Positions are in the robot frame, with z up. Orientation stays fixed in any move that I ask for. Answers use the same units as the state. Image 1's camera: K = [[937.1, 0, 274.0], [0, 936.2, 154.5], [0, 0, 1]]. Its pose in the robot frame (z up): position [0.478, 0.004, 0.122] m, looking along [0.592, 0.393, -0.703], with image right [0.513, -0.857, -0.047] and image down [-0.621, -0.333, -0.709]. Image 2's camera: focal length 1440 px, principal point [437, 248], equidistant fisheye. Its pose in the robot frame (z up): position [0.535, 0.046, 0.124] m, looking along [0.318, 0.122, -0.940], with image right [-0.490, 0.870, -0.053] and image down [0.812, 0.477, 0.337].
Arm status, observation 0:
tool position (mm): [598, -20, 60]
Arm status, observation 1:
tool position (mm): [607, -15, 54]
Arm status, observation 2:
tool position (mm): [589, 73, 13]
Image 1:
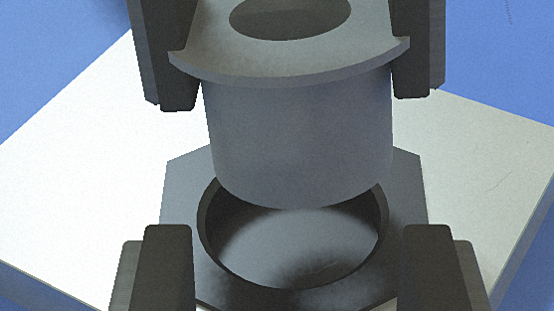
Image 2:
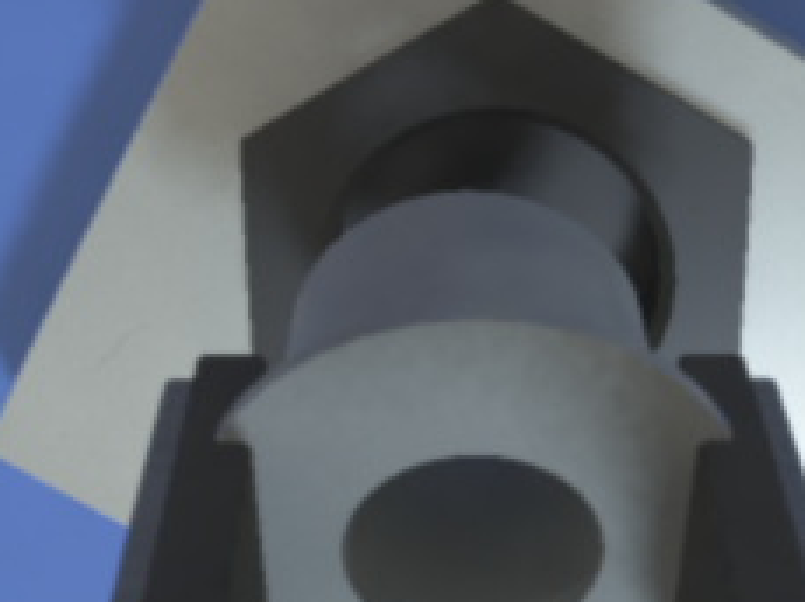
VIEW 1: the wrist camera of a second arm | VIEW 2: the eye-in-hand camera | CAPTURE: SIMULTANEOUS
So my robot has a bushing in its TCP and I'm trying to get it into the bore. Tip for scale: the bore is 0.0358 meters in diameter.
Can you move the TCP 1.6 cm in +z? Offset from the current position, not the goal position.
[0, 0, 16]
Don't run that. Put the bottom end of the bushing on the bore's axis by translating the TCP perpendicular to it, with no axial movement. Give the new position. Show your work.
Now at [589, 73, 13]
Move by [-2, 2, 0]
x: 589 - 2 = 587
y: 73 + 2 = 75
z: 13 + 0 = 13
Answer: [587, 75, 13]
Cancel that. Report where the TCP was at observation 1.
[607, -15, 54]
